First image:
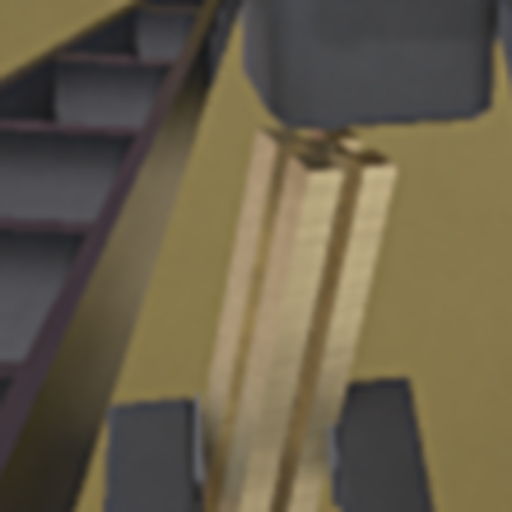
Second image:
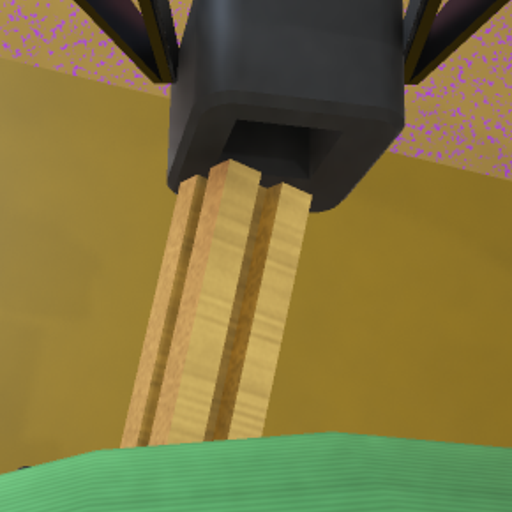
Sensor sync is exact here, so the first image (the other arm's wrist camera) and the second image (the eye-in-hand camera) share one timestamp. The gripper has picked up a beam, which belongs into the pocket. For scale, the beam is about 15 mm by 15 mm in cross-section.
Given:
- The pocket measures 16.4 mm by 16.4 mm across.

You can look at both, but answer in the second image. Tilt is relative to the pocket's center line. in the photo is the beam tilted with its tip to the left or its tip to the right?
right
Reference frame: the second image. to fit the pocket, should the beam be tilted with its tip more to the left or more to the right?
left
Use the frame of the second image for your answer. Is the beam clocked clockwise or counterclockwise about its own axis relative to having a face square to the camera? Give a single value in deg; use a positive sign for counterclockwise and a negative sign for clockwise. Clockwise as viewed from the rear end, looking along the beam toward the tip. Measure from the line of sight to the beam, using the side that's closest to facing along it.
-29
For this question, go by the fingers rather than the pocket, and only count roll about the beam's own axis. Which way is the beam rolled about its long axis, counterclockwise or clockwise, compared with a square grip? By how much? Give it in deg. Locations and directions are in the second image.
clockwise, 26°
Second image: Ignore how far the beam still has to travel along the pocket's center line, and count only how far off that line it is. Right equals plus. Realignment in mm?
5 mm
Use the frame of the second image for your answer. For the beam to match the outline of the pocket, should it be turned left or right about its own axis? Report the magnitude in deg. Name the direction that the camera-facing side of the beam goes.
left, 20°
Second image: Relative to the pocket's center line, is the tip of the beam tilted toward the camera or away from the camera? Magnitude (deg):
toward, 3°
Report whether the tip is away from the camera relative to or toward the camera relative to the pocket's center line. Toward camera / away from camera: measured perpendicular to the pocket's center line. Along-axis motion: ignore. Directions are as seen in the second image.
toward
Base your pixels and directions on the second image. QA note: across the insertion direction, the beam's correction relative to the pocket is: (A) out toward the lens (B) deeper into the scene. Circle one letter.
B
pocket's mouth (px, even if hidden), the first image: (359, 101)
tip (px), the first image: (326, 146)
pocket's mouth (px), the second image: (275, 151)
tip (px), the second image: (244, 188)
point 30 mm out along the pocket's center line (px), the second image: (272, 335)
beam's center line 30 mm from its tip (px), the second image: (203, 375)
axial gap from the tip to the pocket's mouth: 0.007 m
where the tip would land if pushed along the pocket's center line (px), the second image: (245, 148)
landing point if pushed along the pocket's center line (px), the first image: (327, 102)
